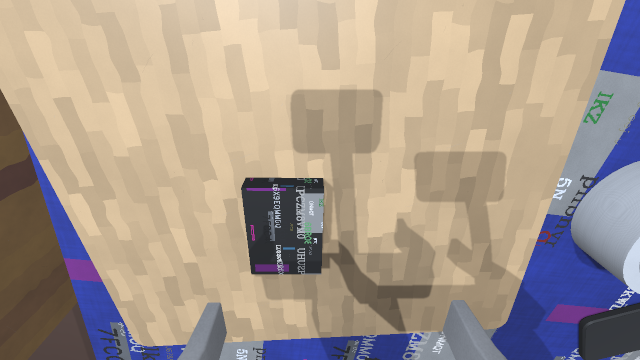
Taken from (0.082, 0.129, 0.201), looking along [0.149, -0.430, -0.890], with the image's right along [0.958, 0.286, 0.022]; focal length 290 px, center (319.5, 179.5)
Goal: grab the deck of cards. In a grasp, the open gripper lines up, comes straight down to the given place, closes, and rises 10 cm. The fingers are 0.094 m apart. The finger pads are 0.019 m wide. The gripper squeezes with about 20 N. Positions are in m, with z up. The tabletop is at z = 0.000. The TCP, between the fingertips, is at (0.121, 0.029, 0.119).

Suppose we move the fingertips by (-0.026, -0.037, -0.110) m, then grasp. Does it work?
Yes

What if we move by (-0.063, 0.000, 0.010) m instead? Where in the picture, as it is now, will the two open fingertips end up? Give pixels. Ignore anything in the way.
(38, 313) and (304, 310)

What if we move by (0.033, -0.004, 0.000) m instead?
(299, 337) and (509, 334)

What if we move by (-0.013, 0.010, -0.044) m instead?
(224, 229) and (400, 228)

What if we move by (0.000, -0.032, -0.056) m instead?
(240, 273) and (387, 272)

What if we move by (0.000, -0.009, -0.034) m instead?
(239, 273) and (412, 272)

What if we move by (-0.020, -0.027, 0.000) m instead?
(170, 349) and (379, 346)
